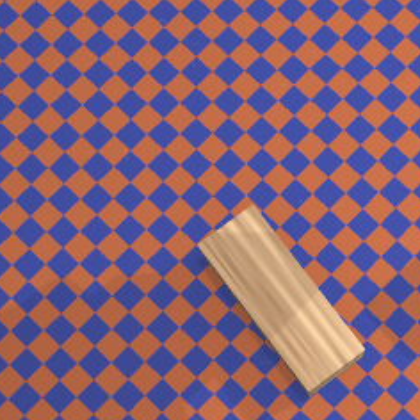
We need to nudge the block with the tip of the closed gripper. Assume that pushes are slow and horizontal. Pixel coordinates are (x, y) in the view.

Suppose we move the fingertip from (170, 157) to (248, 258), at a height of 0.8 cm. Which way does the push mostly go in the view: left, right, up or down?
down

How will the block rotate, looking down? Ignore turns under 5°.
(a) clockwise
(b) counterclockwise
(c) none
c
